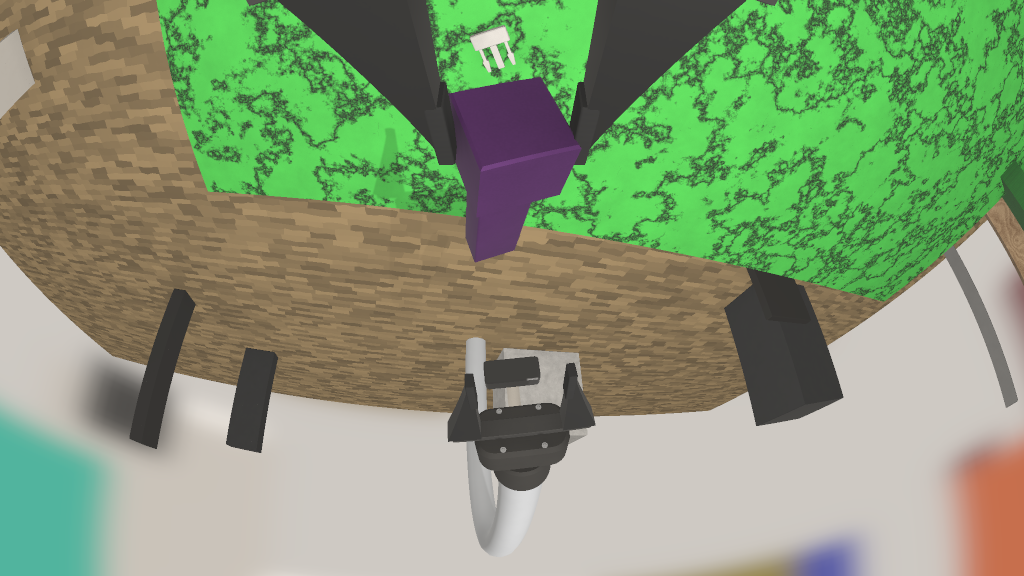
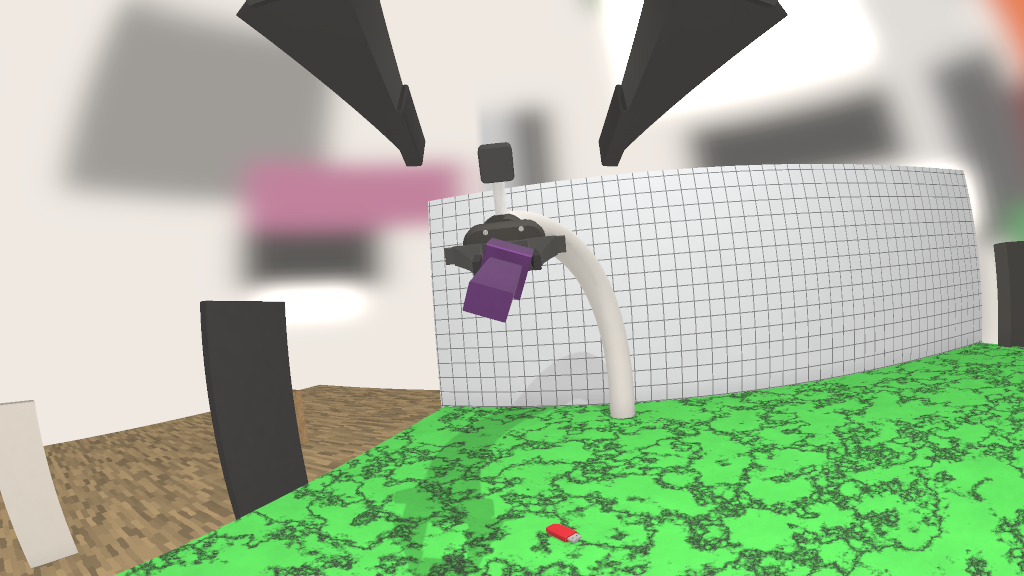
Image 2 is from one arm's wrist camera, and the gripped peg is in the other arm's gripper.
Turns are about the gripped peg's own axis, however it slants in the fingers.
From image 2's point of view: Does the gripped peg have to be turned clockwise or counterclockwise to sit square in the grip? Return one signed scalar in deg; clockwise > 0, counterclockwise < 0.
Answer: -20.8
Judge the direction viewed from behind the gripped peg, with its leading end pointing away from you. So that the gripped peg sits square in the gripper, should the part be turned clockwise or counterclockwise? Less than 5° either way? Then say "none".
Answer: clockwise
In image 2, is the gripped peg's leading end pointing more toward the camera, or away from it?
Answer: toward
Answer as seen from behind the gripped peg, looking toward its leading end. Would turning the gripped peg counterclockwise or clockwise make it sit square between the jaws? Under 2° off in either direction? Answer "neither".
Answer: clockwise
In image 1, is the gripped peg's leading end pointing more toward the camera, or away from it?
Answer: away
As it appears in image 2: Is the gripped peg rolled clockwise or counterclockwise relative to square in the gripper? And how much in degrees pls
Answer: clockwise, 20.8°
